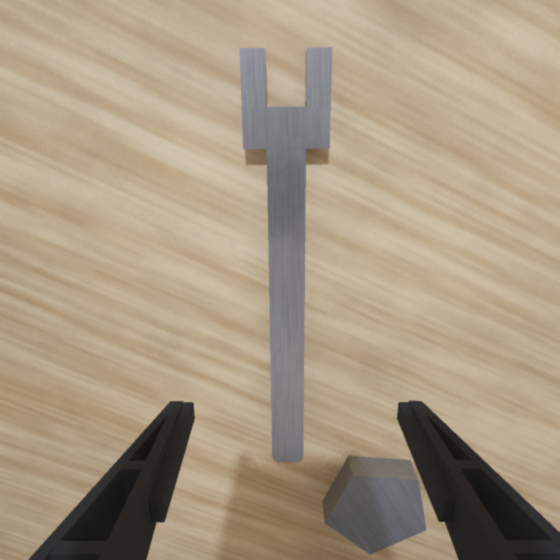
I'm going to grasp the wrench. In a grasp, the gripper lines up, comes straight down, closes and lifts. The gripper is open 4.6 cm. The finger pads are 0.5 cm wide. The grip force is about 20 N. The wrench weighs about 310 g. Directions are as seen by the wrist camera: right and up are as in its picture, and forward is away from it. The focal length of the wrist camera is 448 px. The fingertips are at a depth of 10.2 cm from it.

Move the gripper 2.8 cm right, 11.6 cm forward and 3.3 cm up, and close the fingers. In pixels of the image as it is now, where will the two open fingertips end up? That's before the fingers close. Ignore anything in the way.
[298, 272] and [392, 272]

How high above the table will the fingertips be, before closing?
0.4 cm

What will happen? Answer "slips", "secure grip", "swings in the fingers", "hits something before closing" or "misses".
hits something before closing
